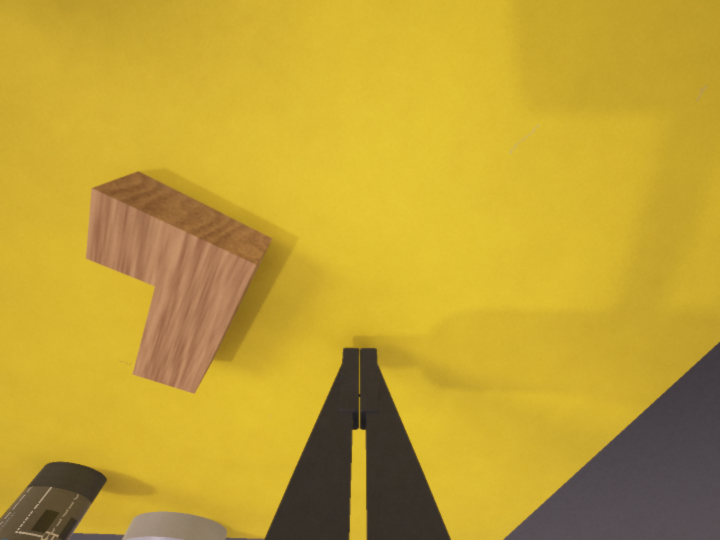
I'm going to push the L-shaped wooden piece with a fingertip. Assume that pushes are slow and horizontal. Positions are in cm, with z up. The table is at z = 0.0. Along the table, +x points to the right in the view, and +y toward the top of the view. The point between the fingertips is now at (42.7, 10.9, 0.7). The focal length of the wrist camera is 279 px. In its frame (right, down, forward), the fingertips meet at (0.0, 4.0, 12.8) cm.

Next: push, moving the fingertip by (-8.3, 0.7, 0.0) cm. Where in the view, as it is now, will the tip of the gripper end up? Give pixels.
(174, 345)

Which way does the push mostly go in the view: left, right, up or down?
left

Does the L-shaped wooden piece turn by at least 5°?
Yes

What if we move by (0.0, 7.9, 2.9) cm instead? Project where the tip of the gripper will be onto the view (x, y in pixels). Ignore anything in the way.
(358, 221)

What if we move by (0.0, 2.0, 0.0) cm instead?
(359, 325)
